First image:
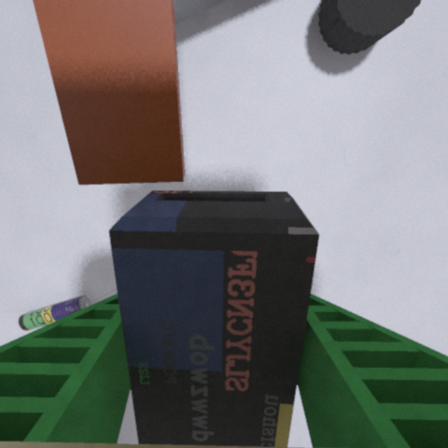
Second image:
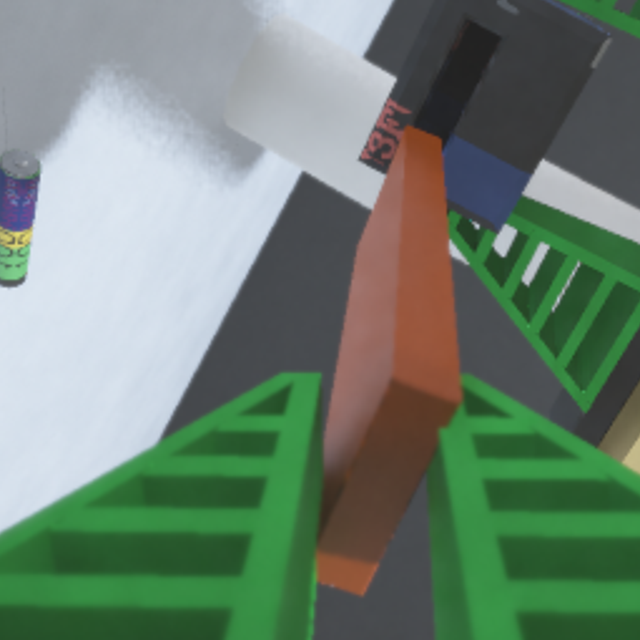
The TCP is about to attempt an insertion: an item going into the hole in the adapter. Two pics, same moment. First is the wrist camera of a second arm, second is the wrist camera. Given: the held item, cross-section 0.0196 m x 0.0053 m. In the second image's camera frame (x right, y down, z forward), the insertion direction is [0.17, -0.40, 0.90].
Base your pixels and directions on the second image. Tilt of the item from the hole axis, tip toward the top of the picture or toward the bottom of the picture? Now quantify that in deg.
4 degrees up
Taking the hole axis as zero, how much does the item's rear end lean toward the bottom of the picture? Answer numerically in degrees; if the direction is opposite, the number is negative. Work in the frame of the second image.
4
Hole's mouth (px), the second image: [449, 94]
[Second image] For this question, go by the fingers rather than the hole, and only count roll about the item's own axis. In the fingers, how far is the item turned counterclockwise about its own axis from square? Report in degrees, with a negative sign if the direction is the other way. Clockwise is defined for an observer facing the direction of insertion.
-21
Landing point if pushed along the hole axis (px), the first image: [135, 196]
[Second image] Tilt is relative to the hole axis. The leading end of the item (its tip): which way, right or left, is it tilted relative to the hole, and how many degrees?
Left, 6°
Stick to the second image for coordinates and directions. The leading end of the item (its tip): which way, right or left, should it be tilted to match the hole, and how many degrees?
Right, 6°
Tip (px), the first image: [133, 179]
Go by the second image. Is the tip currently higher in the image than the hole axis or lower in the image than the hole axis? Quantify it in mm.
13.7 mm lower
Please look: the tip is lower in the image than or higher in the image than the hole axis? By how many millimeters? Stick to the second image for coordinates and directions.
13.7 mm lower
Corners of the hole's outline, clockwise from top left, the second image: [465, 17], [502, 37], [434, 166], [400, 148]
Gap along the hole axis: 3.1 mm
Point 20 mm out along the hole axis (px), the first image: [213, 75]
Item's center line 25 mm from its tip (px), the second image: [393, 257]
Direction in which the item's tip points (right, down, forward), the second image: [0.06, -0.47, 0.88]
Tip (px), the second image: [398, 193]
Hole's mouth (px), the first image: [213, 197]
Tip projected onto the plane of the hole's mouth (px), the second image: [400, 188]
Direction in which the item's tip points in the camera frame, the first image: [0.04, 0.84, 0.55]
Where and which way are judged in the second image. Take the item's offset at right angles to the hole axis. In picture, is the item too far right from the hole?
No
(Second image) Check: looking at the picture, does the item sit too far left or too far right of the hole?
Too far left
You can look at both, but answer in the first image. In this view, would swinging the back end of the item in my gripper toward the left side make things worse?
Yes
